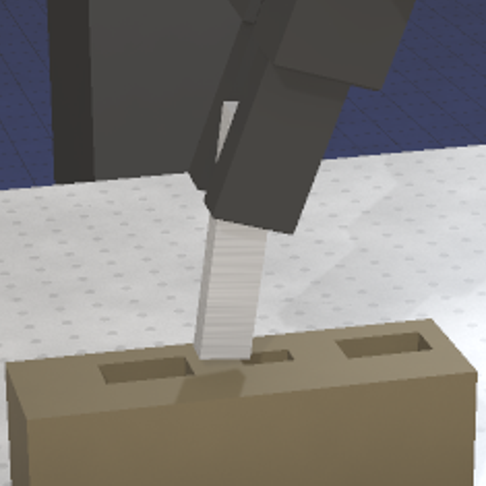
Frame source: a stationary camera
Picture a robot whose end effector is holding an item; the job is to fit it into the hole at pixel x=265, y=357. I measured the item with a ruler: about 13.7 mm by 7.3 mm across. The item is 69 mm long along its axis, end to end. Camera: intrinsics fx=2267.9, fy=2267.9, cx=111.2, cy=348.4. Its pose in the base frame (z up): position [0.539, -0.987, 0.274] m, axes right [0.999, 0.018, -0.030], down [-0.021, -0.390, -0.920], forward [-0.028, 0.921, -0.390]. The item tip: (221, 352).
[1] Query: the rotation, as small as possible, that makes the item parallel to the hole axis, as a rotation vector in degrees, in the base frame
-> [-5, -7, 0]
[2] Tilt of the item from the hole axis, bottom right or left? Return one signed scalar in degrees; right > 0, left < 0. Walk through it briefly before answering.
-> Bottom at (221, 352)
30 mm back along its center line: (235, 249)
If it were straight, that would be at (220, 245)
The difference has a component of 14.7 px right
At about 3.9 px/mm, that's 14.7 / 3.9 = 3.8 mm
Its top leans asin(3.8 / 30) = 7° that way, so its bottom points left
Final answer: -7
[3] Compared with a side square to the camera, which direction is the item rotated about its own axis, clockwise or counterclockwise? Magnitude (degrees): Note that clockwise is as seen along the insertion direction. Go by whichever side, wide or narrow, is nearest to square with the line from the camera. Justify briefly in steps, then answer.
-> Across its bottom, its midline runs from (196, 352) to (246, 351)
Square to the camera, that would run from (195, 348) to (247, 355)
So it's rolled about 17° counterclockwise
Final answer: counterclockwise, 17 degrees
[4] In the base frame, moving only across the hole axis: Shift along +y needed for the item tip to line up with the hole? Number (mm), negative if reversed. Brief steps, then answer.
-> Move right ≈ 11.6 mm, along [1.00, -0.03, 0.00]
Move farther from the camera ≈ 5.7 mm, along [0.03, 1.00, 0.00]
y: 11.6 × -0.03 + 5.7 × 1.0 = 5.4 mm
Final answer: 5.4
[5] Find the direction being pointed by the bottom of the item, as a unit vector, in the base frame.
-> [-0.12, 0.09, -0.99]
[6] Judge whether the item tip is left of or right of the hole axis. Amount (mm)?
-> left, 11.6 mm
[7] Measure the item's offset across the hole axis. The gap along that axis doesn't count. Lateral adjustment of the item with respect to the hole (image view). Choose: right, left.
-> Right
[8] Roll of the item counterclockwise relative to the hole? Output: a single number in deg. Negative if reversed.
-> 1
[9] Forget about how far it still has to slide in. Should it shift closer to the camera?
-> No
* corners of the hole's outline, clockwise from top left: (236, 354), (287, 349), (295, 360), (243, 365)
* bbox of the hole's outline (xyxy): [236, 349, 295, 365]
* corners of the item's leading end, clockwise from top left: (193, 345), (243, 345), (250, 358), (199, 359)
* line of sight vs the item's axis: 62 degrees
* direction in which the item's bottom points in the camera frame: [-0.09, 0.88, 0.47]
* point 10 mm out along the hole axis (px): (265, 322)
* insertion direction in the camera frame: [0.03, 0.92, 0.39]
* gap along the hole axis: 4.0 mm
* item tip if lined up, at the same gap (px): (265, 343)
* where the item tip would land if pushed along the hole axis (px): (221, 366)
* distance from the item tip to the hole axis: 13.0 mm
